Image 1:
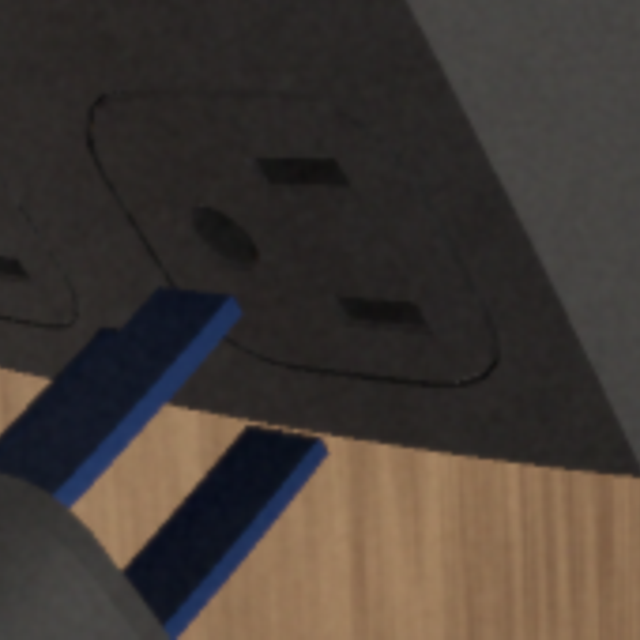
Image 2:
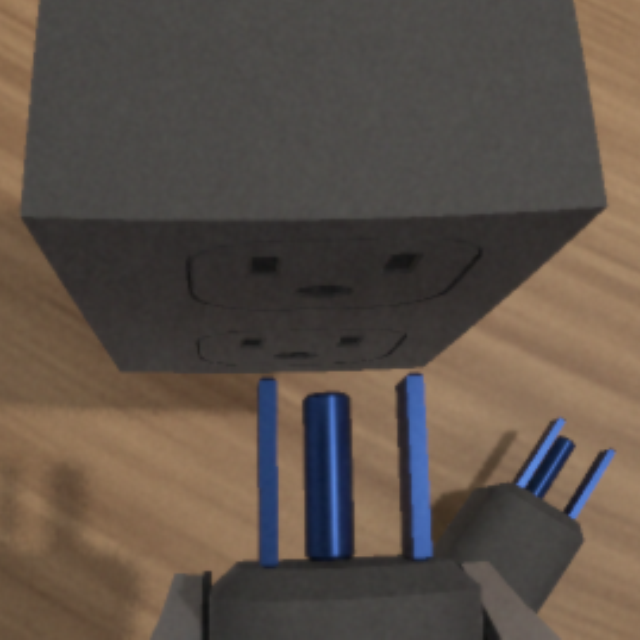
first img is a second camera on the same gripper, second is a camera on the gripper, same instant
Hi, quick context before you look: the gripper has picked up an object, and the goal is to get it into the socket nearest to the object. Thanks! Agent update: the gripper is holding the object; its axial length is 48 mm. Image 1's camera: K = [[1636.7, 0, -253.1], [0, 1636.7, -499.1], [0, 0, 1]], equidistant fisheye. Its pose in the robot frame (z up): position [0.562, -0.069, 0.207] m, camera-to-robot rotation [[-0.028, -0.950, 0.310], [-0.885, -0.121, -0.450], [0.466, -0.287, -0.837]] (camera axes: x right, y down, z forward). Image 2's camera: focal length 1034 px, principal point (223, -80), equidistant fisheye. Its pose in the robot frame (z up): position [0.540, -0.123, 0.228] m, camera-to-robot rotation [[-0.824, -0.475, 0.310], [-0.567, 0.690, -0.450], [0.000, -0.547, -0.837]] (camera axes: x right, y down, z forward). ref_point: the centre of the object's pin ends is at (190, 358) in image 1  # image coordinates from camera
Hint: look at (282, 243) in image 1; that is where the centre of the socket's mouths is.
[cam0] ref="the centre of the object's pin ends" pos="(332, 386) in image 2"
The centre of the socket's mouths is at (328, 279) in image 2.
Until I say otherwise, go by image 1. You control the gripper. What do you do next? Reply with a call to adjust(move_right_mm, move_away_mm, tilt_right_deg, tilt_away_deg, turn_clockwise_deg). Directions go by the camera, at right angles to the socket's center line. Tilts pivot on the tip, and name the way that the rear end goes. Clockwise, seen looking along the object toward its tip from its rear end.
adjust(-0.2, 0.2, 0, 0, 0)
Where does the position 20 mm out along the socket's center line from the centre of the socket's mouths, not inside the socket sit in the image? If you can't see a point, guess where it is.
(94, 462)
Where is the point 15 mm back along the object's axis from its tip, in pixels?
(35, 529)
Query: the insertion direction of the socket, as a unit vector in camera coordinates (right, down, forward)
[0.71, -0.44, 0.55]
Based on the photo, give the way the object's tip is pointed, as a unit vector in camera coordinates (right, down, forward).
[0.71, -0.44, 0.55]
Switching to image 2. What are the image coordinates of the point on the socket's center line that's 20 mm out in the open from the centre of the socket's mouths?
(334, 483)
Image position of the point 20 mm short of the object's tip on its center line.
(337, 595)
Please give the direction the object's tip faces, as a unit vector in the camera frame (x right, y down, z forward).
[0.00, -0.84, 0.55]
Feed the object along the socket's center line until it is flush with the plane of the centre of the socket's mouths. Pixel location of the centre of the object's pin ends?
(328, 278)
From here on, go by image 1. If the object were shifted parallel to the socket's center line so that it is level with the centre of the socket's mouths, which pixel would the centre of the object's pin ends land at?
(286, 244)
